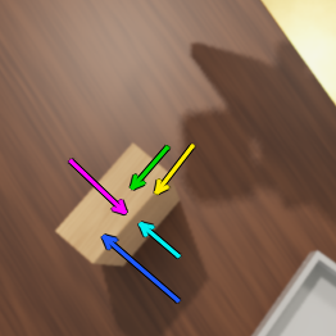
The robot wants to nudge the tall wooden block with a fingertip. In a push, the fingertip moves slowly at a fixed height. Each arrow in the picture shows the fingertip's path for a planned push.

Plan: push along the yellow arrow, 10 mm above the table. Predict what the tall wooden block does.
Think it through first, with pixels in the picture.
The push goes from (192, 145) to (156, 192).
In the picture, it goes mostly down.
The center of mass is at (127, 213). Projected to the push's height, it's at (135, 219).
The push's line passes through the center of mass.
Pushing down, through the center of mass, slides it with almost no turn.
Answer: It slides along with almost no turn.
